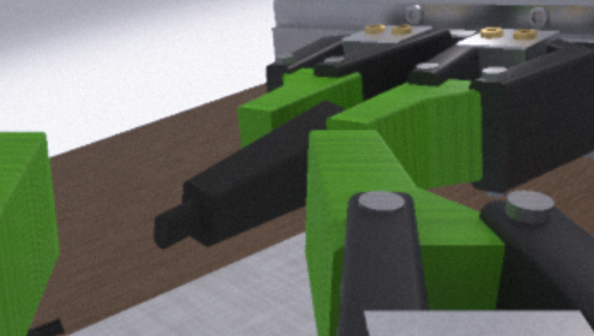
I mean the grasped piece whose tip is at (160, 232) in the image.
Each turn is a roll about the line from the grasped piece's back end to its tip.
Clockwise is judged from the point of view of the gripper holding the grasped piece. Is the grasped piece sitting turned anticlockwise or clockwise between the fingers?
anticlockwise
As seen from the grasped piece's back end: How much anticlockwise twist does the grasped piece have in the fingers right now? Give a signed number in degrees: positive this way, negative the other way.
17
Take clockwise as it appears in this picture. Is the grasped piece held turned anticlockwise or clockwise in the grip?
clockwise
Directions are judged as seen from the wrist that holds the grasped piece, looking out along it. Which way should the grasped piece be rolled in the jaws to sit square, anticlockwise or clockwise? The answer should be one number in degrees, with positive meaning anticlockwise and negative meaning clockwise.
-17
